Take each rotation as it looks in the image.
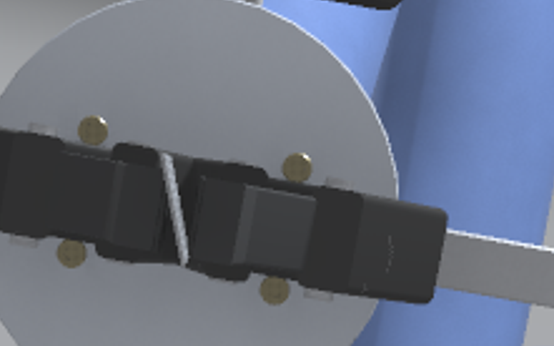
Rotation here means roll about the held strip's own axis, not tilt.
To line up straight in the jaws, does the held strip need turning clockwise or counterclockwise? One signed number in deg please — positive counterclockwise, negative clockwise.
-21
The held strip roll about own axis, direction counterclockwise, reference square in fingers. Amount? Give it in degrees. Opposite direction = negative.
21
